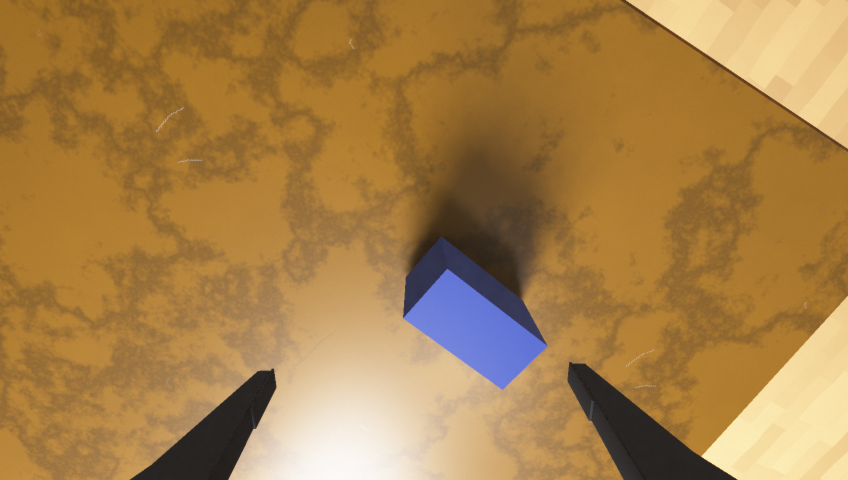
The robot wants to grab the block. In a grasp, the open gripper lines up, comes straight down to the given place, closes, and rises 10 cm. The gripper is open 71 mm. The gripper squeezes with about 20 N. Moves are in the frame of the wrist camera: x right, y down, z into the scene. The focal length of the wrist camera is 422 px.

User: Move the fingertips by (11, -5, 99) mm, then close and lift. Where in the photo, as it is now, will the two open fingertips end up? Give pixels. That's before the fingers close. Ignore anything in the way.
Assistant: (372, 299) and (521, 296)

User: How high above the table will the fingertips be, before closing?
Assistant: 22 mm

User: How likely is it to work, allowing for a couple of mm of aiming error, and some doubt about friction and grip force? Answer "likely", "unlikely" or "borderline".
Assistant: borderline
